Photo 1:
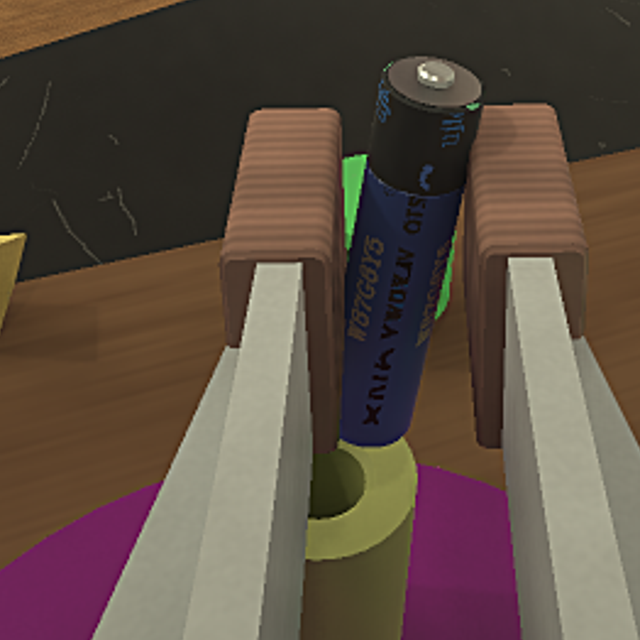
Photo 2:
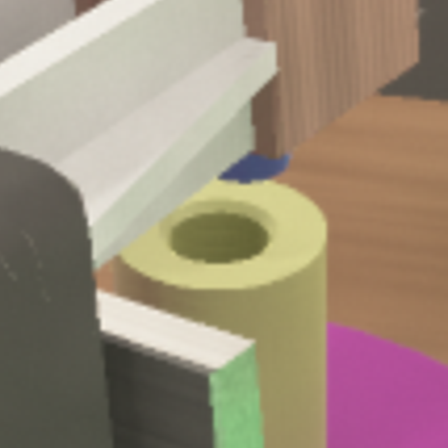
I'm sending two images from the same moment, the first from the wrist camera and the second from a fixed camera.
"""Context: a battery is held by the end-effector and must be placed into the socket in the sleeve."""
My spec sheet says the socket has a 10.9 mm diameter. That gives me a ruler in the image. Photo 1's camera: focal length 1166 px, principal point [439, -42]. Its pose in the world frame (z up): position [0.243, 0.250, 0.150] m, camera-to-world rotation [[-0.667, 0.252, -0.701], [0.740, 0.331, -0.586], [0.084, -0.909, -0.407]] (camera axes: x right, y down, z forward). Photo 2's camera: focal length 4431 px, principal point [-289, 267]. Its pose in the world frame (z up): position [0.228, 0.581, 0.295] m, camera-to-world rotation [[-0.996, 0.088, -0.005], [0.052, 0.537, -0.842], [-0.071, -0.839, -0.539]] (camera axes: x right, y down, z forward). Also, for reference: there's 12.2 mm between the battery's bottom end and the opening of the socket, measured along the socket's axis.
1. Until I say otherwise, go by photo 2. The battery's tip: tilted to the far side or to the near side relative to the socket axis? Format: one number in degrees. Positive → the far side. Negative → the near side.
3

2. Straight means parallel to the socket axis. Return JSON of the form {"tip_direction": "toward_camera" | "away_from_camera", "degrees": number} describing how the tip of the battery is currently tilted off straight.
{"tip_direction": "away_from_camera", "degrees": 3}

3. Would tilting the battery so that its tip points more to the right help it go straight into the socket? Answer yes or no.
yes

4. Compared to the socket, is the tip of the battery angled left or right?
Left.

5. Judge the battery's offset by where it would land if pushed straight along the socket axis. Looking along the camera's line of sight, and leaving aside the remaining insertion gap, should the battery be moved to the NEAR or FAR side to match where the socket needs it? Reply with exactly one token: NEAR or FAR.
FAR

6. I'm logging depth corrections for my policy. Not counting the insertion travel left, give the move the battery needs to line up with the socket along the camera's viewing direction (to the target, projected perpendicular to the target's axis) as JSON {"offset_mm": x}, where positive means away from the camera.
{"offset_mm": 5}
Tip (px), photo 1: [365, 413]
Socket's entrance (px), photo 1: [320, 474]
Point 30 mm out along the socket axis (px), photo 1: [332, 273]
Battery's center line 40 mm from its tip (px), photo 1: [427, 115]
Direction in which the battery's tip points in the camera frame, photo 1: [-0.18, 0.90, 0.40]
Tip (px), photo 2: [240, 157]
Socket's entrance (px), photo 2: [218, 231]
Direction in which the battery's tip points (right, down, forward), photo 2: [0.00, 0.80, 0.59]
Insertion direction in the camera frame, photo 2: [0.07, 0.84, 0.54]
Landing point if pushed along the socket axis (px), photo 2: [240, 254]
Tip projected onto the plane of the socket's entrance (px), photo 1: [359, 491]

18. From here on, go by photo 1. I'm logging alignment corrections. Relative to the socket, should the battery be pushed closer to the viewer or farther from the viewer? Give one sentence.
It should be pushed farther from the viewer.

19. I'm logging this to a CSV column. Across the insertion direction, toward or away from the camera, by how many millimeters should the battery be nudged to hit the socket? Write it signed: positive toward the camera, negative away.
-2
